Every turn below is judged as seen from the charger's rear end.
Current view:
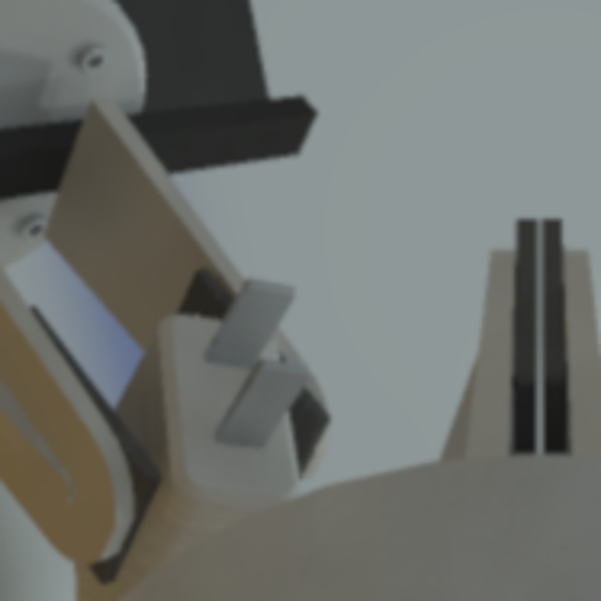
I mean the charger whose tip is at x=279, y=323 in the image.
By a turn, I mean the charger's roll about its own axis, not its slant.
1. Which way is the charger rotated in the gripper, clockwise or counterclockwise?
Counterclockwise
